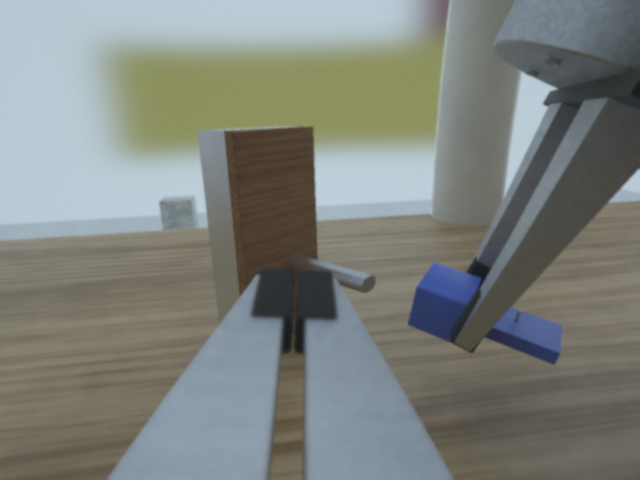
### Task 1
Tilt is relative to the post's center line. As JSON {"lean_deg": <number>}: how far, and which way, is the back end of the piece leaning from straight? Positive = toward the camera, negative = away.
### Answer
{"lean_deg": -16}

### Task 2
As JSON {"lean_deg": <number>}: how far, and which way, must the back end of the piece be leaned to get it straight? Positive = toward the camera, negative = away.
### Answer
{"lean_deg": 16}

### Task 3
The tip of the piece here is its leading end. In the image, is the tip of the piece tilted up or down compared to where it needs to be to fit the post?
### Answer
up

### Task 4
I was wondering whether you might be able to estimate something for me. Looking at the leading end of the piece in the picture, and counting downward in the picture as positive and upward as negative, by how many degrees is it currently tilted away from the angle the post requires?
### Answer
-5°

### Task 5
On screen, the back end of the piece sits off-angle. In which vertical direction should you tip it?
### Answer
Up

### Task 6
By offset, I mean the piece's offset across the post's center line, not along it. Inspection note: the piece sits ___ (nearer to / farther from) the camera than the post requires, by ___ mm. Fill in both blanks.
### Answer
Nearer to, 2.6 mm

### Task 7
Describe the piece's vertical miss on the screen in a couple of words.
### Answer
Too far up

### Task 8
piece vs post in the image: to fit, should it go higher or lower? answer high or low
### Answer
low
